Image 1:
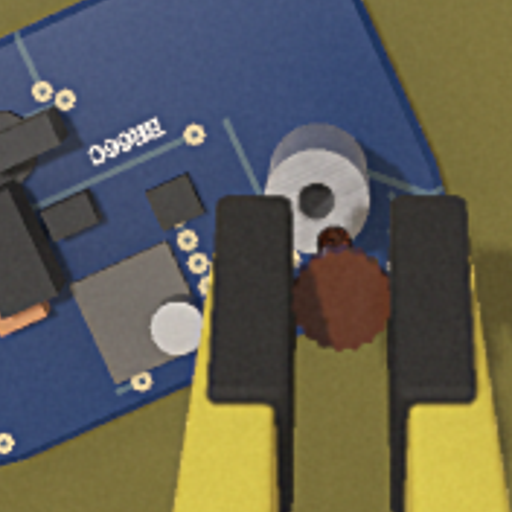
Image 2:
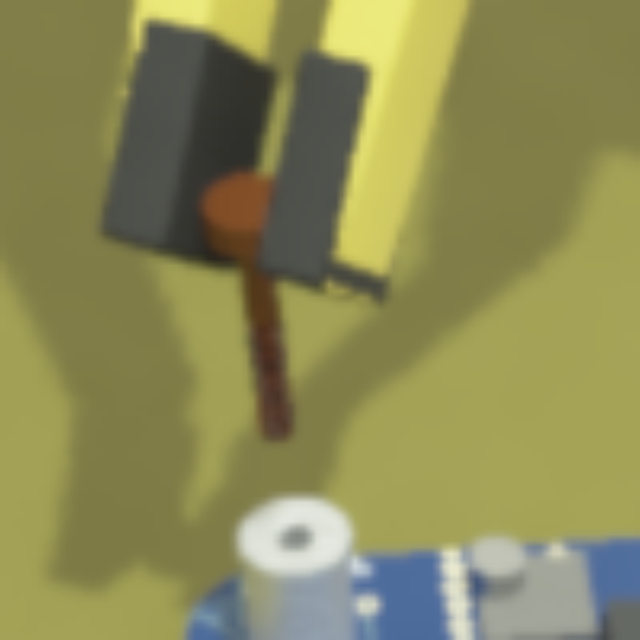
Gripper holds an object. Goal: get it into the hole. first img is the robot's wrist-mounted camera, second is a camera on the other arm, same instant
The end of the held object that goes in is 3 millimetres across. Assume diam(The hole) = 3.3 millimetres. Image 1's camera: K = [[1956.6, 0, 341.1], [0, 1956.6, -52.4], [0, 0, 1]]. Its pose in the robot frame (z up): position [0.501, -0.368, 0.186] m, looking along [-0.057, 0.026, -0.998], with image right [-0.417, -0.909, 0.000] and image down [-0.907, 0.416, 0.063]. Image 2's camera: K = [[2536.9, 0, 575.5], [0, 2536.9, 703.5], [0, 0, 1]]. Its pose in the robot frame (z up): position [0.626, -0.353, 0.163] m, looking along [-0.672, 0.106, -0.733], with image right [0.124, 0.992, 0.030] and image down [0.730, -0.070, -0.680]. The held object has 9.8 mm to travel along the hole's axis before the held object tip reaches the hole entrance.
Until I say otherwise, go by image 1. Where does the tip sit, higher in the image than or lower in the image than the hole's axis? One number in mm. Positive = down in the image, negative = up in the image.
1.5
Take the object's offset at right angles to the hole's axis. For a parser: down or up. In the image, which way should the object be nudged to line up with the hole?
up
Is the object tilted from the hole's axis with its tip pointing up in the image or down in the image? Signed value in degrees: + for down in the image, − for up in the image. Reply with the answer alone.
1.7
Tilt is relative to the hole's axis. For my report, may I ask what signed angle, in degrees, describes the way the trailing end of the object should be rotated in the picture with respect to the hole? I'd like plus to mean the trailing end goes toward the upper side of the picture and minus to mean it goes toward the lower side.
-1.7°
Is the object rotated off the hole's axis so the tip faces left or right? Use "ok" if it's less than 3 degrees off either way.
ok
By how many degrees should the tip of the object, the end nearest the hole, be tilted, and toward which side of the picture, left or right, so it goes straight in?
1.7° to the right
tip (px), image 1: (334, 242)
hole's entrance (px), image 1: (316, 201)
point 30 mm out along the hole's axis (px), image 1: (311, 282)
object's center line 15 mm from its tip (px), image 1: (339, 279)
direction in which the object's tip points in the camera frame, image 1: [-0.03, -0.03, 1.00]
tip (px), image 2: (277, 430)
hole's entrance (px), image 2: (295, 535)
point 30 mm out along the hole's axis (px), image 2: (274, 241)
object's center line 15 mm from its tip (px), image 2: (259, 284)
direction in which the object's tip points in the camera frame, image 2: [0.01, 0.67, 0.75]
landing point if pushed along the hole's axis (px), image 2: (284, 519)
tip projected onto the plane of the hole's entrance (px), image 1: (334, 218)
